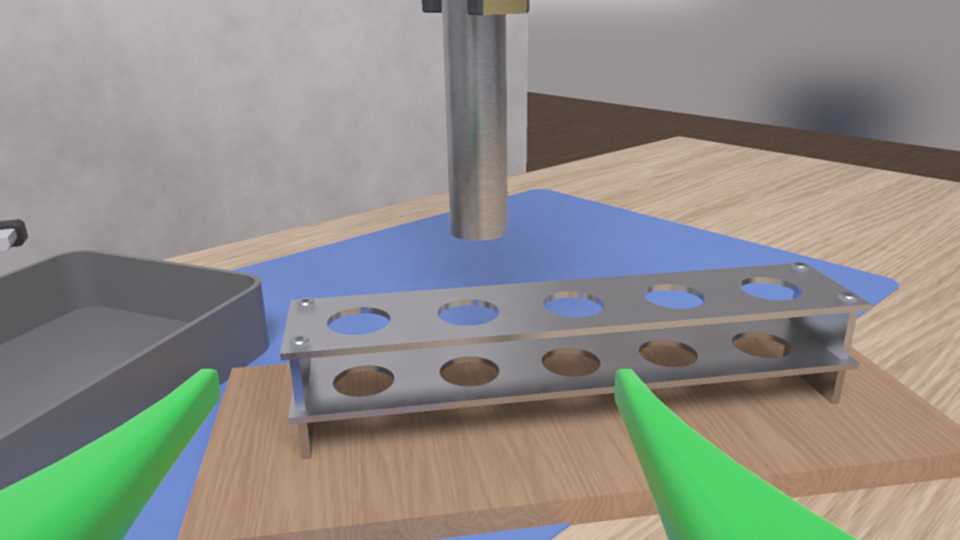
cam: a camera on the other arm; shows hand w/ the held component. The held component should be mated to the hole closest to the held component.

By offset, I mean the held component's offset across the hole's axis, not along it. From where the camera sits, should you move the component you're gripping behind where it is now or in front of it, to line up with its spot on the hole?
In front
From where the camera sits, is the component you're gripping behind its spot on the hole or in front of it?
Behind
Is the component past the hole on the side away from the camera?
Yes
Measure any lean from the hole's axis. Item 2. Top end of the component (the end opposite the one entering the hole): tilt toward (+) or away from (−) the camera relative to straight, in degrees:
-2.1°
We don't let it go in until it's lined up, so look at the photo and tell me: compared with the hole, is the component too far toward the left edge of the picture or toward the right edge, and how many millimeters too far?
Toward the right edge, 3.9 mm
